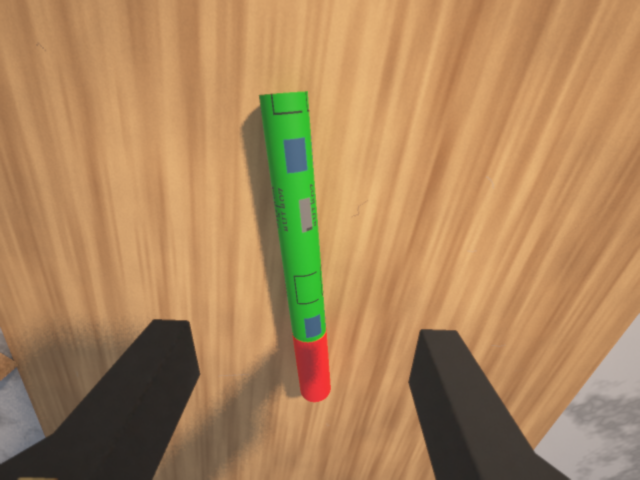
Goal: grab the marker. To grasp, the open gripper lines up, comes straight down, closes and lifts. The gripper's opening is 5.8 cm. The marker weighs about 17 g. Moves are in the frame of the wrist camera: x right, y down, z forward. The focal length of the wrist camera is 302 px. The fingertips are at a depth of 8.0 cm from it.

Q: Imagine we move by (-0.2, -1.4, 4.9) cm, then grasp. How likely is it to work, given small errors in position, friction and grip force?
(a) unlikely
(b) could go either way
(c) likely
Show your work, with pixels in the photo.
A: Open fingertips: (237, 274) and (372, 278)
Their height above the table: 0.7 cm
Way in: clear.
The fingers overlap it by 0.9 cm from their tips.
Width at the pads: 1.7 cm
Once gripped, the pads press on it head-on.
Weight: about 17 g
Center of mass: (303, 276), 0.1 cm horizontally from the middle of where it's gripped
The pads can hold that.
Answer: c

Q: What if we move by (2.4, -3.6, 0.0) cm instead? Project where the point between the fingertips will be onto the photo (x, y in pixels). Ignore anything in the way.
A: (393, 216)

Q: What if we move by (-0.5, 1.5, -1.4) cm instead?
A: (278, 447)
